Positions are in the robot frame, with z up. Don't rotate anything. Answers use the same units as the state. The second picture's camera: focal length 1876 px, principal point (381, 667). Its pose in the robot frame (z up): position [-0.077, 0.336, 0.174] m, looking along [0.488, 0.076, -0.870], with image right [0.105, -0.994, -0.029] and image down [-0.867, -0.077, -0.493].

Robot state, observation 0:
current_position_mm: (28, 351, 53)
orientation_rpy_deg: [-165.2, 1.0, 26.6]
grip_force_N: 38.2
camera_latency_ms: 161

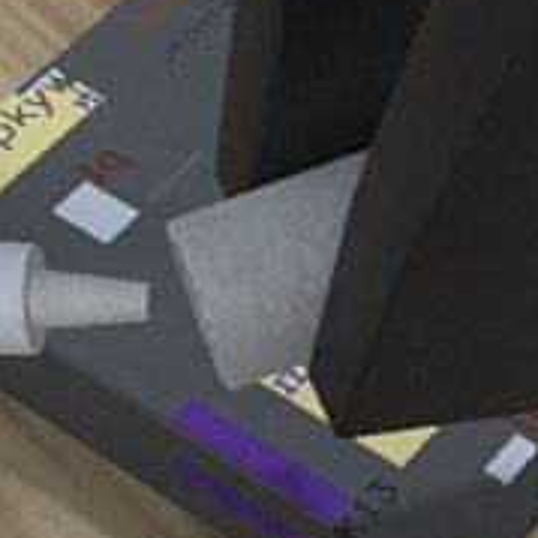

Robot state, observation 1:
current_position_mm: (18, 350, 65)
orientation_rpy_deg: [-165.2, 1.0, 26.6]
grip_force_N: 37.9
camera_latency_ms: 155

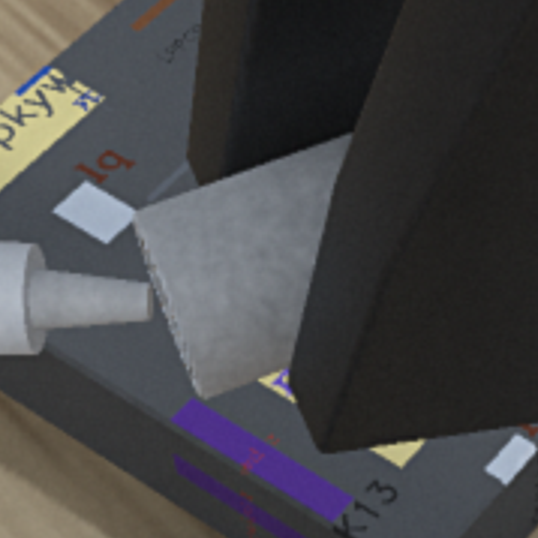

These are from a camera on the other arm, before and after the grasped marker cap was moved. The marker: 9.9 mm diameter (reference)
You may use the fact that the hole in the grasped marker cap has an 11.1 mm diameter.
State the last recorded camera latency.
155 ms
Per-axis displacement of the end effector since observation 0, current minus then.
(-10, -1, 12)
